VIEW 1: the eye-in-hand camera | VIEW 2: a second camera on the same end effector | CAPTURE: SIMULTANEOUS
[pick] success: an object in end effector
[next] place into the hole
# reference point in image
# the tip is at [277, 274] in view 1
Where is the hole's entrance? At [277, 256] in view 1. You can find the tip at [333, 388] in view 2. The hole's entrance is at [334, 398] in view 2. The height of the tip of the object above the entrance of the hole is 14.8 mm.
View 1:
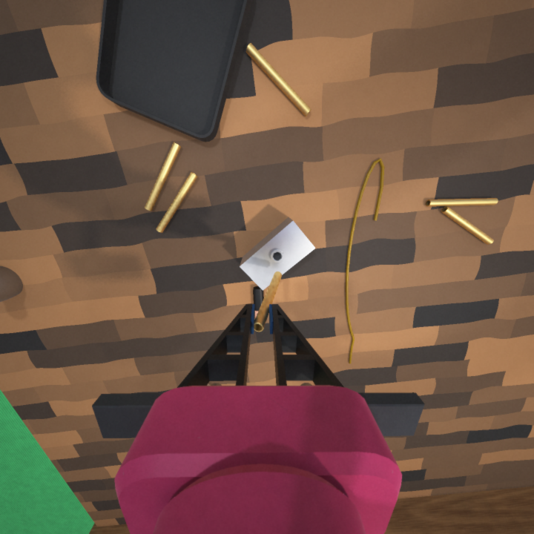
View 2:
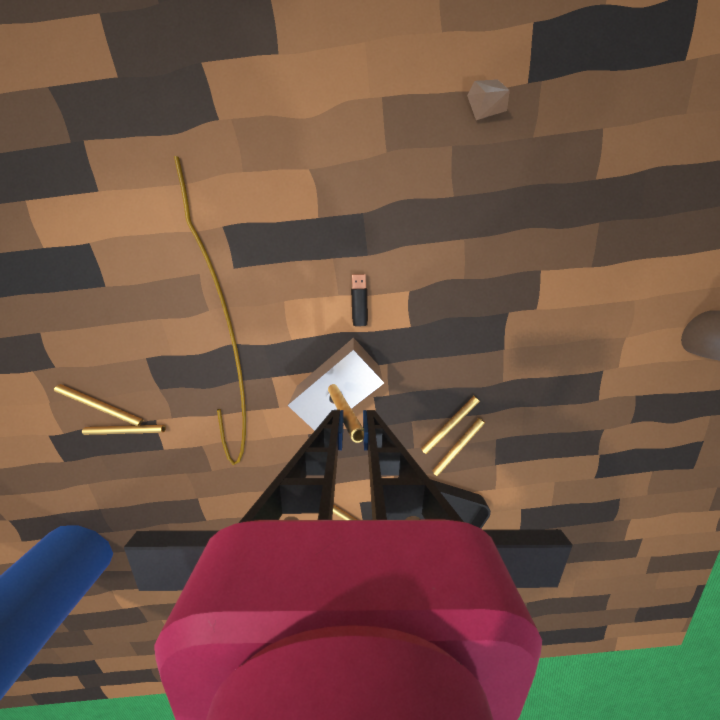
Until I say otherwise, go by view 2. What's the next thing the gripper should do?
Swing the object's rear end 12° to the left and 9° away from the viewer, pivoting on its tip. Shift the object 2.7 mm to the right and 15.6 mm away from the viewer. Then guide it straight in.
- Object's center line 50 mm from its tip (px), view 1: [267, 302]
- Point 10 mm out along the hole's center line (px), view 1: [277, 259]
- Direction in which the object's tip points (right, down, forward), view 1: [0.22, -0.42, 0.88]
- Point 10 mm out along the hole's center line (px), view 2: [334, 404]
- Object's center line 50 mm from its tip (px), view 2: [346, 412]
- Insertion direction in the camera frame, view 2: [-0.02, -0.32, 0.95]
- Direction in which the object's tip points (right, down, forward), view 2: [-0.25, -0.20, 0.95]
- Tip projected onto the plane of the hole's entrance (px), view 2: [334, 381]
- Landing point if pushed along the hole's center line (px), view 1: [277, 270]
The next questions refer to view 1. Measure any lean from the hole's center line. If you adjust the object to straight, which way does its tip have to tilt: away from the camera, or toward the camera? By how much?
Away from the camera, 4 degrees
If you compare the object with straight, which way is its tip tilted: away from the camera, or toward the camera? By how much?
Toward the camera, 4 degrees
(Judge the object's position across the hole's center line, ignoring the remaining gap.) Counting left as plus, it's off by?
3.3 mm
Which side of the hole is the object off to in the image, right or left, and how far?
Left, 3.3 mm
